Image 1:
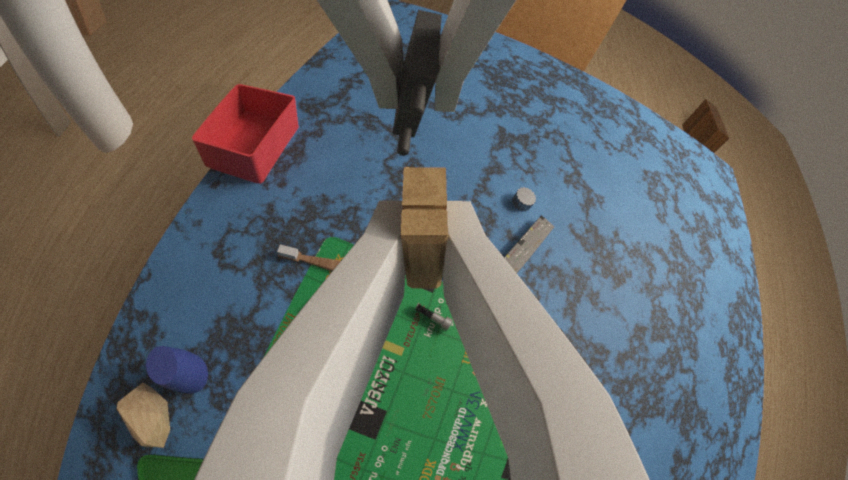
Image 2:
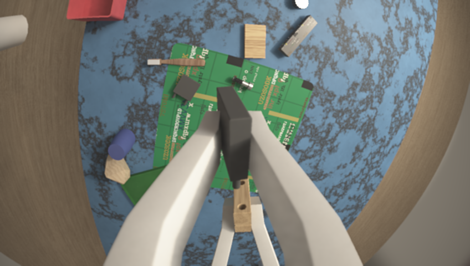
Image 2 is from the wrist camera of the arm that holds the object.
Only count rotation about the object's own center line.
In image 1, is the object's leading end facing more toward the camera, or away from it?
Toward
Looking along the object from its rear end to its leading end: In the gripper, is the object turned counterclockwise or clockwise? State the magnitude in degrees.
Counterclockwise, 13°
